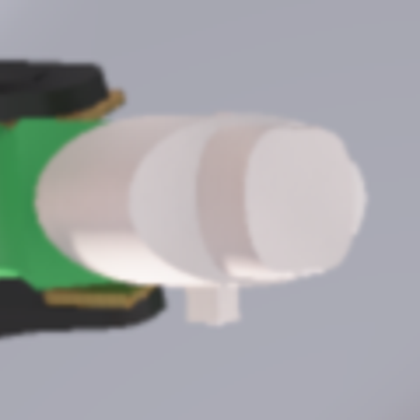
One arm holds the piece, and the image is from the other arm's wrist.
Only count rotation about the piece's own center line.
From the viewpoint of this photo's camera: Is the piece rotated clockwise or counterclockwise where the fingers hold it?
Clockwise
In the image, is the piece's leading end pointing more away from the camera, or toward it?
Toward
